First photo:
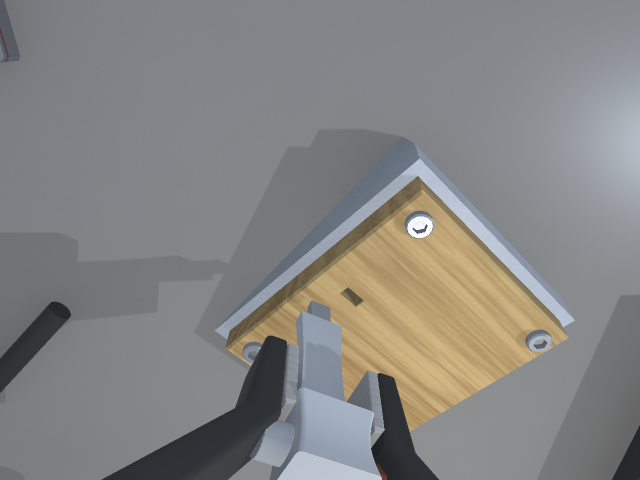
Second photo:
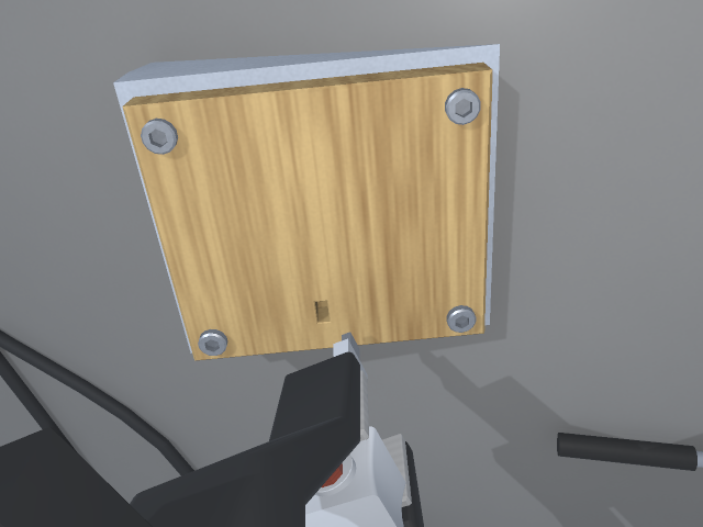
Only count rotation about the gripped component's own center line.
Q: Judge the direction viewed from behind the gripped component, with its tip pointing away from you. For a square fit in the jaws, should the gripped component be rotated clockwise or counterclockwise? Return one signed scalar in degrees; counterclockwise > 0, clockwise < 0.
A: +2
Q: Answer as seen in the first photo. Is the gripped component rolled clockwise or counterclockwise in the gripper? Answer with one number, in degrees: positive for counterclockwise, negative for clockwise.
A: -2
